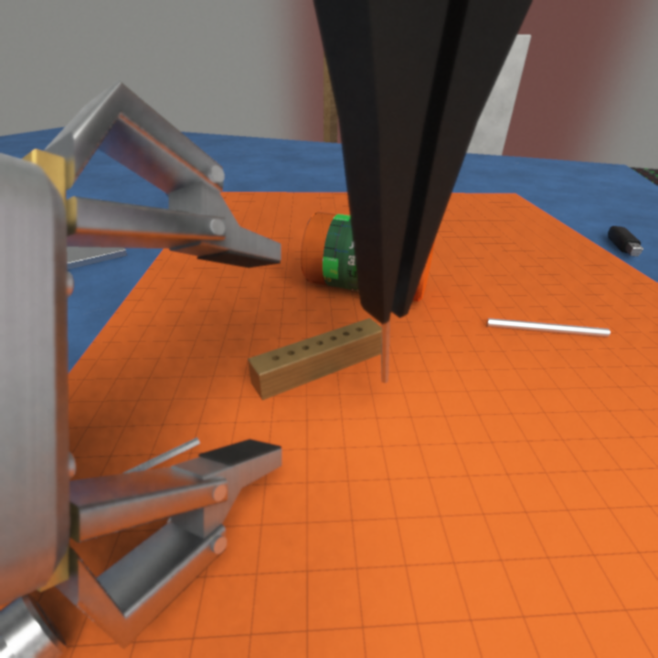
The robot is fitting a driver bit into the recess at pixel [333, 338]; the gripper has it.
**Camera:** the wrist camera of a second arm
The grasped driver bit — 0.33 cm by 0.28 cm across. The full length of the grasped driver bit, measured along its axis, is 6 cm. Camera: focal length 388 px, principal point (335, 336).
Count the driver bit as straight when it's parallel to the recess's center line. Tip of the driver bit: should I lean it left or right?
Left.
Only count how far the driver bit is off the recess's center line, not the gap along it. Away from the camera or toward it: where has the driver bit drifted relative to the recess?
Toward it
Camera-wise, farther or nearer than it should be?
Nearer
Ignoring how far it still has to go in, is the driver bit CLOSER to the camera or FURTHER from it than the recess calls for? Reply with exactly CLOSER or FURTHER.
CLOSER
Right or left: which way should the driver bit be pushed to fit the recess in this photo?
It should be pushed to the left.
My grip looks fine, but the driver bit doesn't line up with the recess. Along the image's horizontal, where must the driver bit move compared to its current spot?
To the left of it.
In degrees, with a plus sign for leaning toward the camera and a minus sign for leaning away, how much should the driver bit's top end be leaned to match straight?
-19°
